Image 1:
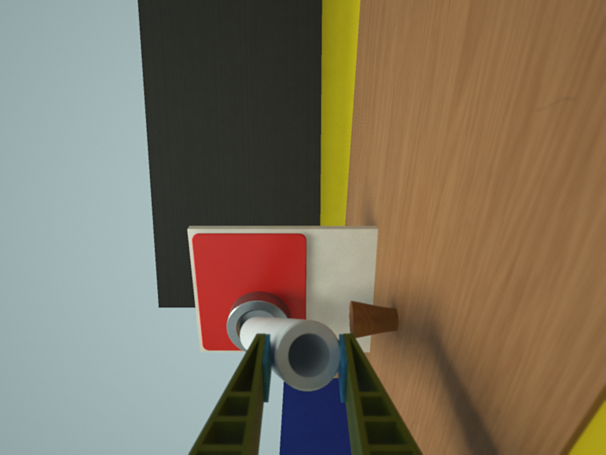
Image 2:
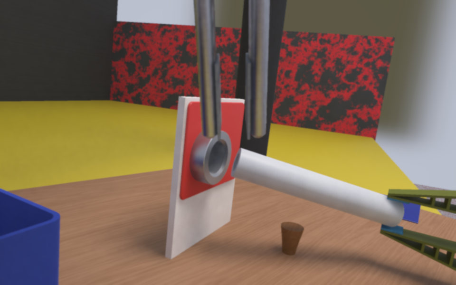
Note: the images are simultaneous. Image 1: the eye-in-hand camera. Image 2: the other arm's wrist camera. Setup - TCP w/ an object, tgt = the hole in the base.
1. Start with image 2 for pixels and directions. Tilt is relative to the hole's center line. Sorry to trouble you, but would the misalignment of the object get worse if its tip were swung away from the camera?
No

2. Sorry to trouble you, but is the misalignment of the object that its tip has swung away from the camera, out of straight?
No

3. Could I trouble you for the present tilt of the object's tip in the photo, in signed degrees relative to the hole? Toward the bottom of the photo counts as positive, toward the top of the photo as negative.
-5°

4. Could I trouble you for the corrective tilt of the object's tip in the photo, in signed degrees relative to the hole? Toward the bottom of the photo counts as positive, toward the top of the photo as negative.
+5°

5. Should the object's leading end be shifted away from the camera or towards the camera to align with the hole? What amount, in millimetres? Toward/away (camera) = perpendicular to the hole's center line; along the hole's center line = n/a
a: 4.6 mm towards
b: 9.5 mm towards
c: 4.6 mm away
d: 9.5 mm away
a

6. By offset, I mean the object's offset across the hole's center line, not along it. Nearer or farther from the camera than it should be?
farther
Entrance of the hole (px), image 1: [258, 328]
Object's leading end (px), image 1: [258, 334]
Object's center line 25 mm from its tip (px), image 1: [263, 336]
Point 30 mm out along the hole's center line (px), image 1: [253, 358]
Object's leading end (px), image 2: [236, 162]
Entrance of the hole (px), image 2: [218, 158]
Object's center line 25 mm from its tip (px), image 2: [266, 172]
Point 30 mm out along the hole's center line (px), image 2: [254, 166]
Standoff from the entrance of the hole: 12.8 mm
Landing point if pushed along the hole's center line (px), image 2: [221, 158]
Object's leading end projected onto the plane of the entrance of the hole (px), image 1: [260, 322]

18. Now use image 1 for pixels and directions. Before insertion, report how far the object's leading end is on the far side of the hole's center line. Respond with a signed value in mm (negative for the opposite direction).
-4.6
